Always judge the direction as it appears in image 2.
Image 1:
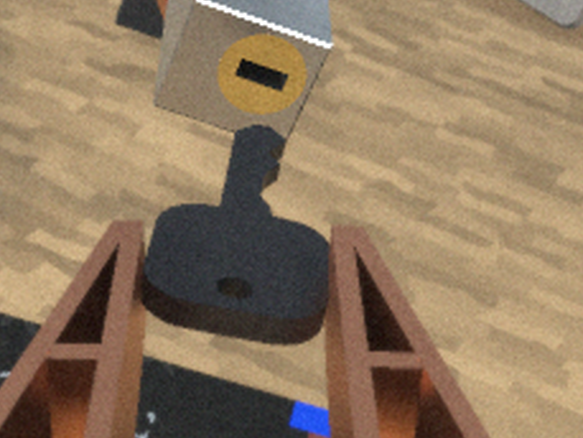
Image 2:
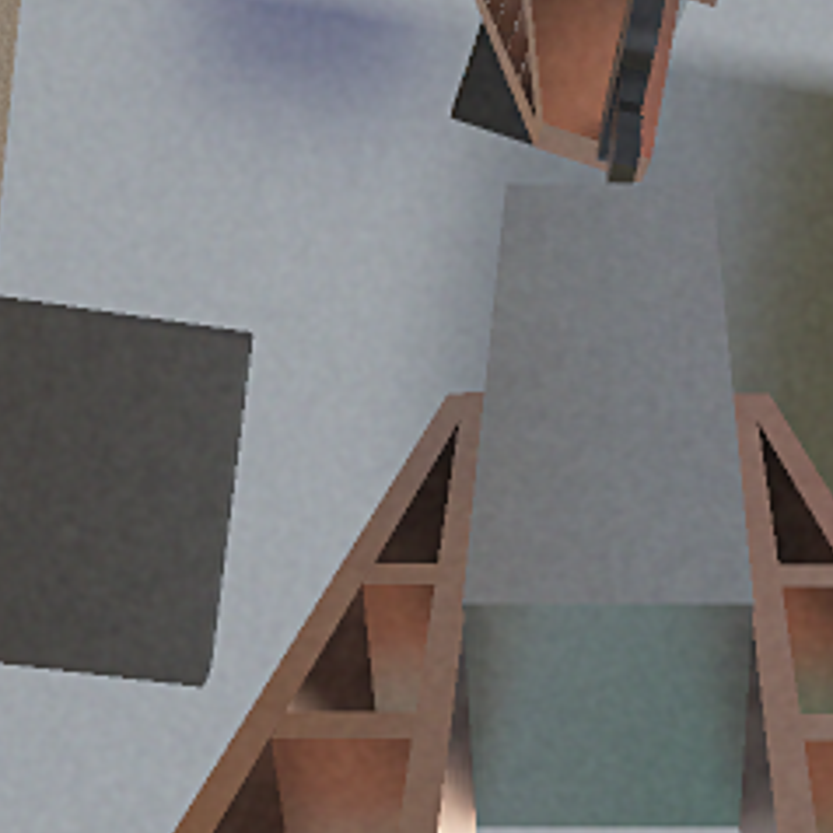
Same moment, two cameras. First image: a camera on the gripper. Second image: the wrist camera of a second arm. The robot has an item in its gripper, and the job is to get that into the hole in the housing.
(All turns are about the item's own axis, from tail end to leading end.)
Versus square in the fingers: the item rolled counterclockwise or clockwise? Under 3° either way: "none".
Counterclockwise
